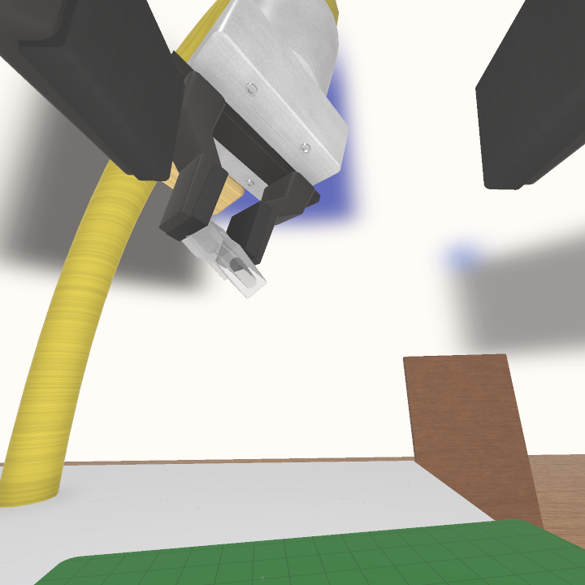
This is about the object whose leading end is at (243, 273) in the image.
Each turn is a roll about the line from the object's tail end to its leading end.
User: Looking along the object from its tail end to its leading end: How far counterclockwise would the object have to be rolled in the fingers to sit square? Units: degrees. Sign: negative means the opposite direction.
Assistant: -19.4
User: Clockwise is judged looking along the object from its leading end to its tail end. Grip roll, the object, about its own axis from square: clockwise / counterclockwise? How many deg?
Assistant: clockwise, 19.4 degrees
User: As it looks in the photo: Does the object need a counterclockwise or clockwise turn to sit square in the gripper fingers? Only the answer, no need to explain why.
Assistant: counterclockwise
